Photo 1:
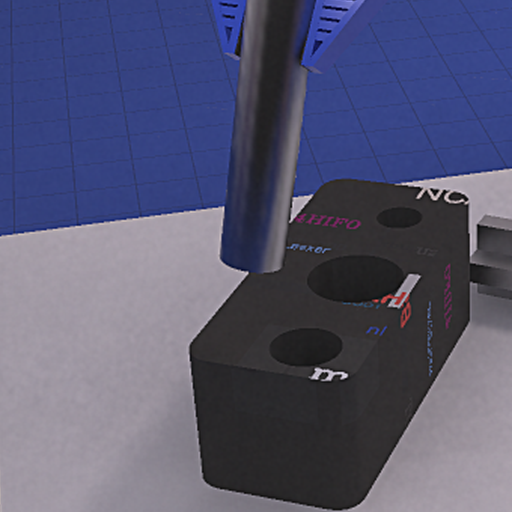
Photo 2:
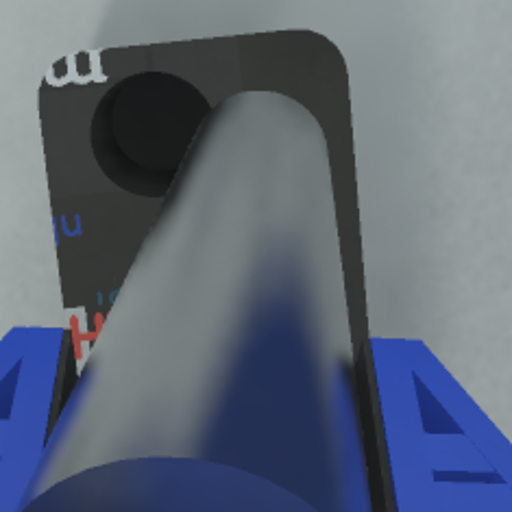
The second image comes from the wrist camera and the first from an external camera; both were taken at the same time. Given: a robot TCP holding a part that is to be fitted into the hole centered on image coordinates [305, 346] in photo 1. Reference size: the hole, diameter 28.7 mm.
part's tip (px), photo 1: [252, 259]
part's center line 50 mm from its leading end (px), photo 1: [266, 135]
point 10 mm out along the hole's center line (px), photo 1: [304, 324]
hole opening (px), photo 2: [153, 134]
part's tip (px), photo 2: [259, 157]
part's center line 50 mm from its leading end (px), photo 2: [241, 264]
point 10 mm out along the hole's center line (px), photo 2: [151, 139]
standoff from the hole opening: 33.9 mm
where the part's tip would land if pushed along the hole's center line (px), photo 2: [248, 139]
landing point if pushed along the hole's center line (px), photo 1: [258, 335]

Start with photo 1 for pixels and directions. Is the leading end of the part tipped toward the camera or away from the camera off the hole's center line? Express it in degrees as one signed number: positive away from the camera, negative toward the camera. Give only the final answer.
-5

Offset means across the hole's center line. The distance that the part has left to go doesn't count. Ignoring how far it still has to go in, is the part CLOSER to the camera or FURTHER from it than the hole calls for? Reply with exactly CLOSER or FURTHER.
FURTHER

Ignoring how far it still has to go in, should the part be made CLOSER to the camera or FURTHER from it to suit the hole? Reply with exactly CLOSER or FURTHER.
CLOSER

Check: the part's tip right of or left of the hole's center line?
left

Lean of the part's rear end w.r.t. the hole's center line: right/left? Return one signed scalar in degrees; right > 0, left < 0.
10

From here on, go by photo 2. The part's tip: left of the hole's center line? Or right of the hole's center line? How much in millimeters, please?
right, 21.5 mm

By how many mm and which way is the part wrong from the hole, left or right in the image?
21.5 mm right

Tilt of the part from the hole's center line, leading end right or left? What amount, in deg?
right, 6°

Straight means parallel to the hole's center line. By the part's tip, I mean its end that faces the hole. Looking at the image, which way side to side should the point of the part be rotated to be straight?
Left
